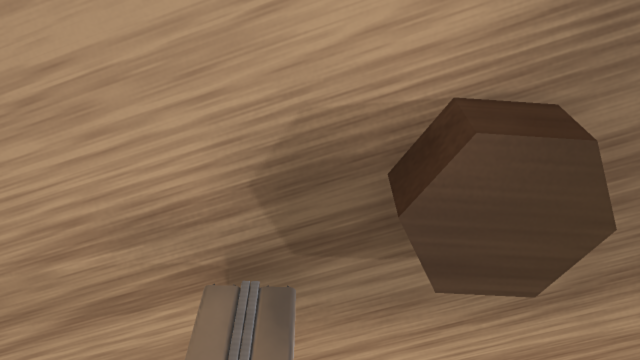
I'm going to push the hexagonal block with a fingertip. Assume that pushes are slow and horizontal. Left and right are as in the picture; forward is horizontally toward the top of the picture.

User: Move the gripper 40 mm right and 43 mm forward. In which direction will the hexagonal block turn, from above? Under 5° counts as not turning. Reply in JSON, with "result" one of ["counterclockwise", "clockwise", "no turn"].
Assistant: {"result": "clockwise"}

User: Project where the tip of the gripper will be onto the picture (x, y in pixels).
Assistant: (483, 101)

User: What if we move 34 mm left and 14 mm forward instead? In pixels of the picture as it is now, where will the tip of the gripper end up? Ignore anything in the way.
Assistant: (69, 247)
